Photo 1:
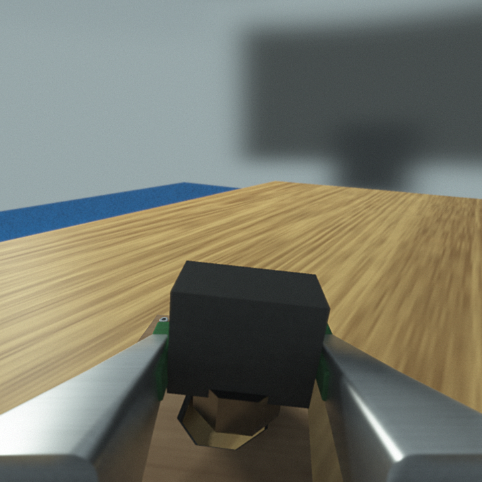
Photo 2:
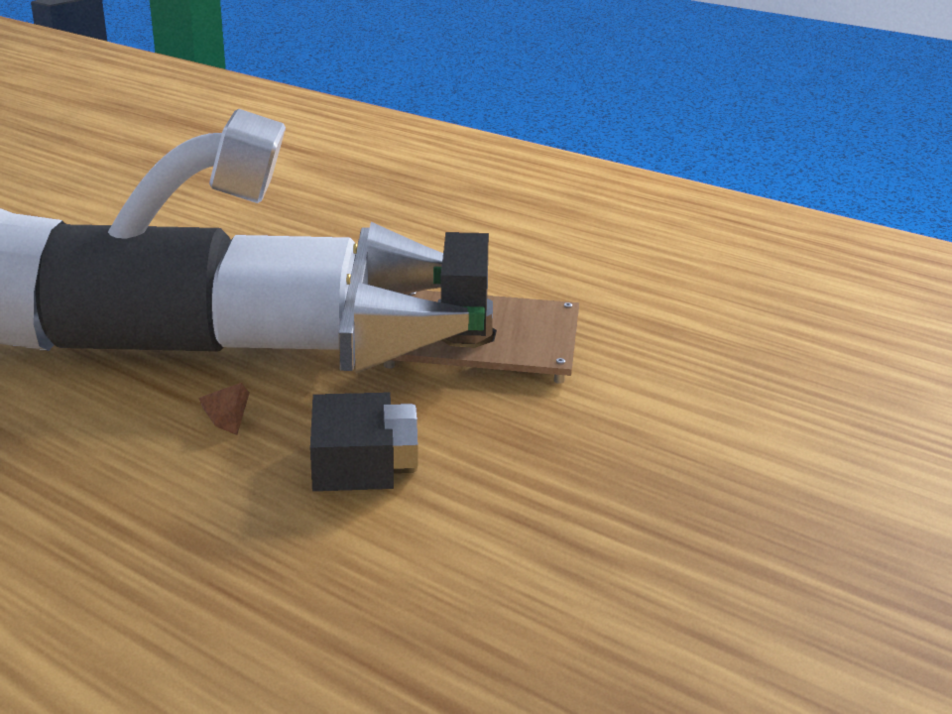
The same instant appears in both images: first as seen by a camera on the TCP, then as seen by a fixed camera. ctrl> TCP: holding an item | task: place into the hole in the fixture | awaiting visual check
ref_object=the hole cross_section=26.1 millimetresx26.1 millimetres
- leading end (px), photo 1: (236, 399)
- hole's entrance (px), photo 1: (224, 408)
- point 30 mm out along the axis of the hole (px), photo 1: (223, 326)
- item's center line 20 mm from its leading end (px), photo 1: (242, 346)
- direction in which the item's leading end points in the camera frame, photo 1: [-0.10, 0.94, 0.32]
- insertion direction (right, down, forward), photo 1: [0.00, 0.95, 0.31]
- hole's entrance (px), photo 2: (466, 333)
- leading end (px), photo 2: (464, 329)
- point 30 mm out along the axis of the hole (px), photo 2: (467, 276)
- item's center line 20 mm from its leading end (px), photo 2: (465, 293)
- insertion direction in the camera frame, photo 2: [-0.03, 0.88, 0.48]
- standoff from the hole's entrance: 0.40 cm
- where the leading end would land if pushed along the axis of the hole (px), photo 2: (464, 336)
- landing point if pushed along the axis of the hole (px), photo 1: (236, 410)

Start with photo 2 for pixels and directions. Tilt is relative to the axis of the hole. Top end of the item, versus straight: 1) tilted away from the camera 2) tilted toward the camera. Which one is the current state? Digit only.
2

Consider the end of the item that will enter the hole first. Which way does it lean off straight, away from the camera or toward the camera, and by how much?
Away from the camera, 6°

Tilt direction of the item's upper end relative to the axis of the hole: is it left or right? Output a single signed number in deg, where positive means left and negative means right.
1

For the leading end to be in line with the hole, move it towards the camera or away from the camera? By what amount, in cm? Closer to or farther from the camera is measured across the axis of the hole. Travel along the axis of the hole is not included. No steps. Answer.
0.37 cm away

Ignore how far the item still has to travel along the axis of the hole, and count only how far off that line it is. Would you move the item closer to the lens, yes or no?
No

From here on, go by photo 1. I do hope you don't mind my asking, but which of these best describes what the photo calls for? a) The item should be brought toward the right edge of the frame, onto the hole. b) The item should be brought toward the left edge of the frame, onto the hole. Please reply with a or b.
b

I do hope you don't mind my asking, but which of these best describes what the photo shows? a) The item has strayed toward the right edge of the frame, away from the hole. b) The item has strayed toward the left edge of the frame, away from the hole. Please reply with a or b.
a
